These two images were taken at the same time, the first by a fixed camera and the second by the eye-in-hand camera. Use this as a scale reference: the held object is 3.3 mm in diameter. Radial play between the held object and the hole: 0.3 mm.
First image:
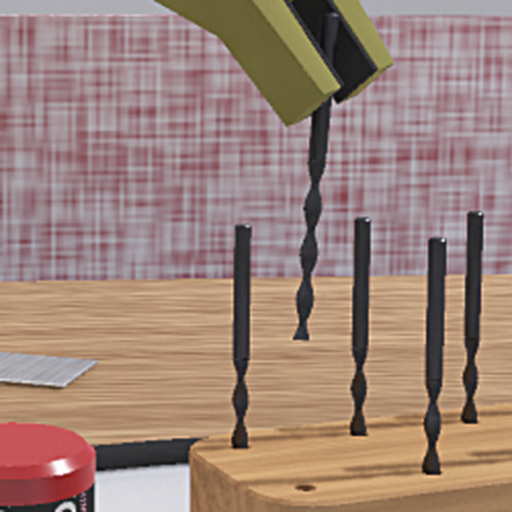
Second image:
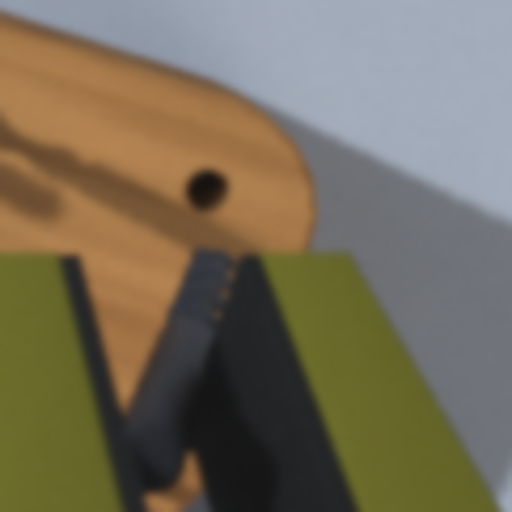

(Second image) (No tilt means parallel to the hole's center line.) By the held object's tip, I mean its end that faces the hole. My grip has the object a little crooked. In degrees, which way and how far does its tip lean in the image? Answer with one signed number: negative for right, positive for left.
-6°

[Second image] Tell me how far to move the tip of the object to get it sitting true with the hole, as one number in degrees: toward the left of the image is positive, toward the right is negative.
6°

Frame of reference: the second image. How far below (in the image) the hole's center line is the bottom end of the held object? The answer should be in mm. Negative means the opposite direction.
+2.4

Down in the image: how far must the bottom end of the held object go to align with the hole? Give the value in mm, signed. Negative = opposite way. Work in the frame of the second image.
-2.4
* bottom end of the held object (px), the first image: (301,339)
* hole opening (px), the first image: (304,487)
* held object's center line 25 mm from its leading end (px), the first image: (313,201)
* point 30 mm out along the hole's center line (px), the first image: (308,323)
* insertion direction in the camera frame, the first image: [0.00, 0.99, 0.11]
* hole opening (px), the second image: (208,191)
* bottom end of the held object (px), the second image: (212,260)
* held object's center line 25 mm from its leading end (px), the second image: (193,320)
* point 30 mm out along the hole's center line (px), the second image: (229,236)
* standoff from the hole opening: 26.5 mm
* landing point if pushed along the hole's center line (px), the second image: (196,216)
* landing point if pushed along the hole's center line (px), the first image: (298,482)
